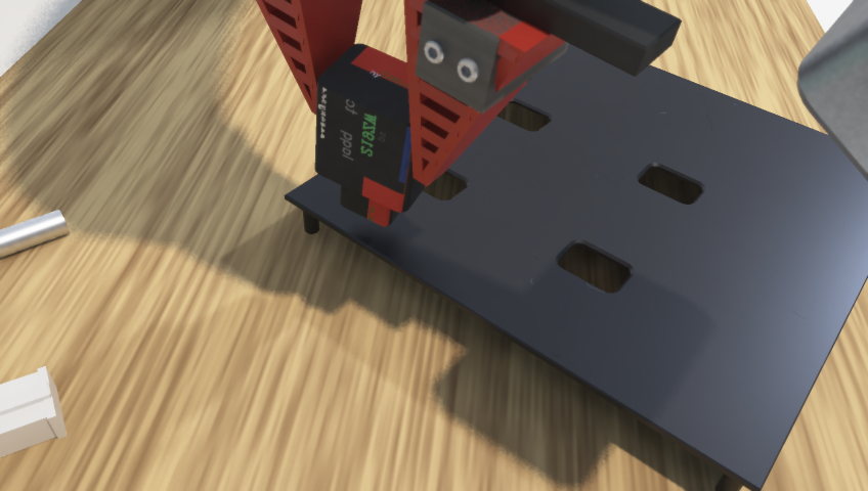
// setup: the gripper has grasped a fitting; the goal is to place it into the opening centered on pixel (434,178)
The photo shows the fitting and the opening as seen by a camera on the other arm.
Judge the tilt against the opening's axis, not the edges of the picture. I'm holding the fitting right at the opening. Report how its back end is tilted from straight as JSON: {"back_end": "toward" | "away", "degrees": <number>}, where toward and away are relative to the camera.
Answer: {"back_end": "toward", "degrees": 8}
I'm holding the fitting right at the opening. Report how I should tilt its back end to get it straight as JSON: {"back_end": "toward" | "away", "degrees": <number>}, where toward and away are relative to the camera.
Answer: {"back_end": "away", "degrees": 8}
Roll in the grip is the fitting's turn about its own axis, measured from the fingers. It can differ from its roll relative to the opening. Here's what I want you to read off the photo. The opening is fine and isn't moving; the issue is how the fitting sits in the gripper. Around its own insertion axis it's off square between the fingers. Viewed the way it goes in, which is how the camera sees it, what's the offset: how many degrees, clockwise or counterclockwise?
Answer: 12 degrees counterclockwise
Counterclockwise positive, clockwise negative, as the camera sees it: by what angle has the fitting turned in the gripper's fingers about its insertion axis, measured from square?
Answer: 12°
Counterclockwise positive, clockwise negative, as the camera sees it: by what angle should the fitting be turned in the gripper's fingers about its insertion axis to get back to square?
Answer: -12°
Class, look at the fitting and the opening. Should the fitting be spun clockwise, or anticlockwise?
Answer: clockwise
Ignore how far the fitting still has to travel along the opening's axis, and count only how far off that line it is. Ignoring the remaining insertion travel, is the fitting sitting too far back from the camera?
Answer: No.
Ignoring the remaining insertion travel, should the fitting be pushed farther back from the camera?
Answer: Yes.
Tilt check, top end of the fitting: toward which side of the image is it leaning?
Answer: Right
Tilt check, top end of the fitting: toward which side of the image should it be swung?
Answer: Left
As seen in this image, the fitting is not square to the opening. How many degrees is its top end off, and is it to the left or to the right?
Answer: 5 degrees, to the right
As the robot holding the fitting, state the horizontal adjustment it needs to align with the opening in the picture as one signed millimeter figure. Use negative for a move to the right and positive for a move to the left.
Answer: -19.3 mm
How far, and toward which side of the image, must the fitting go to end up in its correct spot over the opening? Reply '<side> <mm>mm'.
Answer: right 19.3mm
